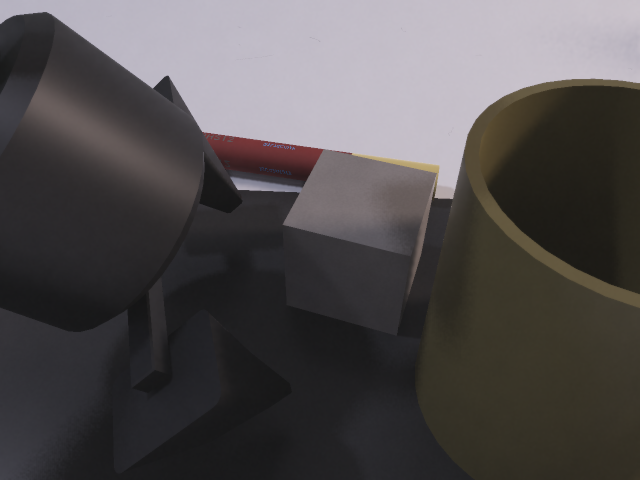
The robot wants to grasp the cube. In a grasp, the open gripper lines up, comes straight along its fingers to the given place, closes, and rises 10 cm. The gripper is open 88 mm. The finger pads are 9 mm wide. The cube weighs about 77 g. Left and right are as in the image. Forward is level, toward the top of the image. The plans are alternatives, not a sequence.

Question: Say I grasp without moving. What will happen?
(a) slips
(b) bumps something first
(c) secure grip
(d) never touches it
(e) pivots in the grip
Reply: d

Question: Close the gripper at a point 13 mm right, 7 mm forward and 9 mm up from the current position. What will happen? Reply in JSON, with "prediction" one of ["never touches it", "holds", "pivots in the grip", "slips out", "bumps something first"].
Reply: {"prediction": "slips out"}

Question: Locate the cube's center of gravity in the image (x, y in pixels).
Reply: (359, 240)

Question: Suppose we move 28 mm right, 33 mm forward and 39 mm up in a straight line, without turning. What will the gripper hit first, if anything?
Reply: Nothing
